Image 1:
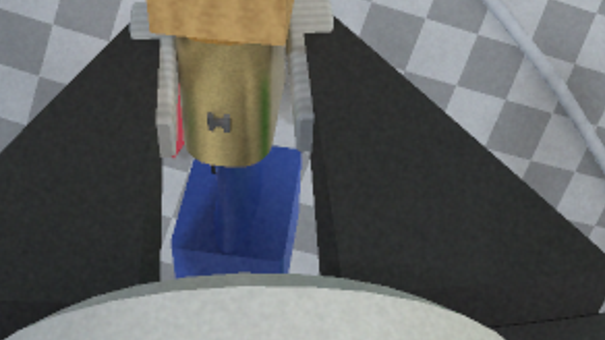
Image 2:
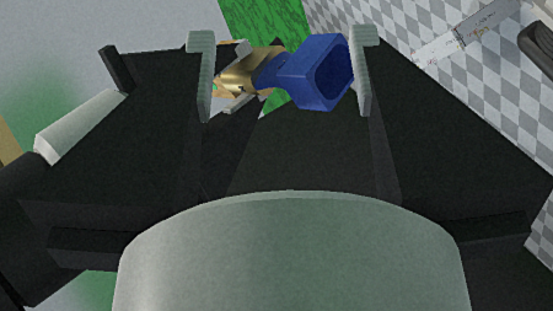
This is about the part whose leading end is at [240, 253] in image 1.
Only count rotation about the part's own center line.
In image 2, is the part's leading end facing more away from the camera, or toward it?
toward
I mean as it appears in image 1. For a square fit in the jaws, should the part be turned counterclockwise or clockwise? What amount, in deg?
11.5° counterclockwise
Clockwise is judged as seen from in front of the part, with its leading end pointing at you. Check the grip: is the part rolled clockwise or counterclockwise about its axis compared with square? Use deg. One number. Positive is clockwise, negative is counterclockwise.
-11.5
